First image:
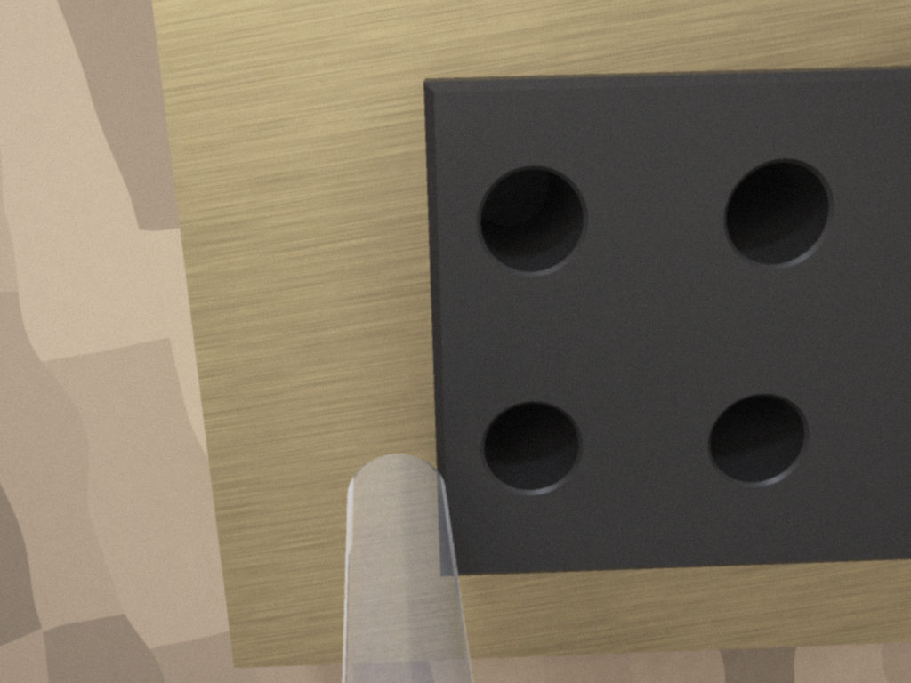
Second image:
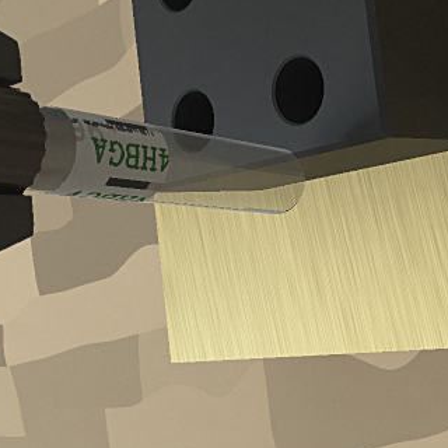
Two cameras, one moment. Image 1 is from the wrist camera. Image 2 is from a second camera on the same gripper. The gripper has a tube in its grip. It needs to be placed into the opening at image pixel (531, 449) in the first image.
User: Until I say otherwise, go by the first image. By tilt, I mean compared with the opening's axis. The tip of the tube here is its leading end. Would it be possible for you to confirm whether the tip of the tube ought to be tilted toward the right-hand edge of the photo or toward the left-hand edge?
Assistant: It ought to be tilted toward the right-hand edge.
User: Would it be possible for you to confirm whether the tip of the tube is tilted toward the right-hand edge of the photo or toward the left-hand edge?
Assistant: It is tilted toward the left-hand edge.
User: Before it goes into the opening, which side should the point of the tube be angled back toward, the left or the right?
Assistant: It should be angled back toward the right.
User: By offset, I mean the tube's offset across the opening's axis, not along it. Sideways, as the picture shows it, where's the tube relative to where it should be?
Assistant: Too far left
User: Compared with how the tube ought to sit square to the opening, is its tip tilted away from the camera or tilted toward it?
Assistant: Toward it
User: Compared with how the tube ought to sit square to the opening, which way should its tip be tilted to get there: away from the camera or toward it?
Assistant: Away from the camera
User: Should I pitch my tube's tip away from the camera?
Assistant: Yes.
